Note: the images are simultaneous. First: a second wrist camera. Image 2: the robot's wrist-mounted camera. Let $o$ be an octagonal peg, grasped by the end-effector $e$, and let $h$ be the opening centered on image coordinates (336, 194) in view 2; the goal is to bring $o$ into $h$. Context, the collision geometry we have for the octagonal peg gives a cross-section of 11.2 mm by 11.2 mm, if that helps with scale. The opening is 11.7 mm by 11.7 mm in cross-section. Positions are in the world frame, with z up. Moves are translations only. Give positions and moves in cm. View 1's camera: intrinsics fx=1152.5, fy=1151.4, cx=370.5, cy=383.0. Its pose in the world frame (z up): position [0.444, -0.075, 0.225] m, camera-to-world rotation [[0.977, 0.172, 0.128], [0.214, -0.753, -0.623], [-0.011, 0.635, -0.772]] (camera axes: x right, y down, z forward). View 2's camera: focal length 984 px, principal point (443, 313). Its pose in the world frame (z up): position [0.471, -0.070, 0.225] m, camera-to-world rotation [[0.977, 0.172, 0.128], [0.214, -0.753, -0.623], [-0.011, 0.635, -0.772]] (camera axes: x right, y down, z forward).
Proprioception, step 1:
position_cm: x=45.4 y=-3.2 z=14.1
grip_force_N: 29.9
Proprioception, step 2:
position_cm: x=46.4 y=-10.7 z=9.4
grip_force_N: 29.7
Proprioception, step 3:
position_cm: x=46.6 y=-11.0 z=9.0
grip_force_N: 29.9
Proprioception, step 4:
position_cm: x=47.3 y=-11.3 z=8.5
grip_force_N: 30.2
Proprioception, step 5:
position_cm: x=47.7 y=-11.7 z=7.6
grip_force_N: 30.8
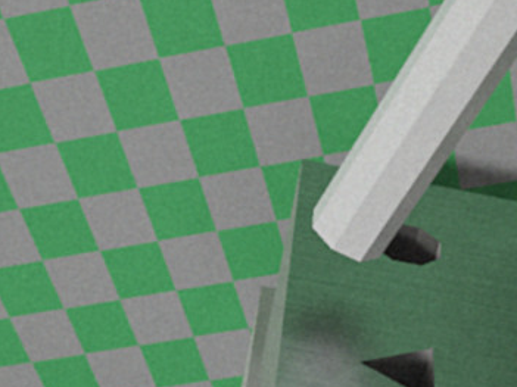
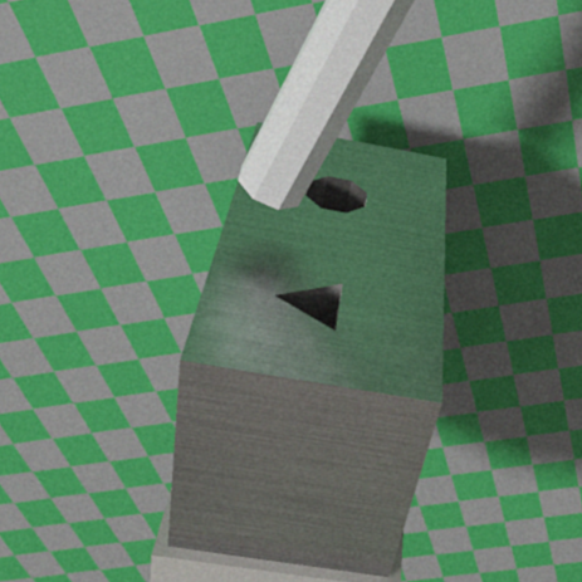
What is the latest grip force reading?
30.8 N
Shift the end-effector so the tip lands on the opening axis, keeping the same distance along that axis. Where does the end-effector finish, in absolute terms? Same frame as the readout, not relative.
x=48.9 y=-11.7 z=6.0
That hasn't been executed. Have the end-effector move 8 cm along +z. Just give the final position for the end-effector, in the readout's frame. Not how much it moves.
x=47.7 y=-11.7 z=15.6
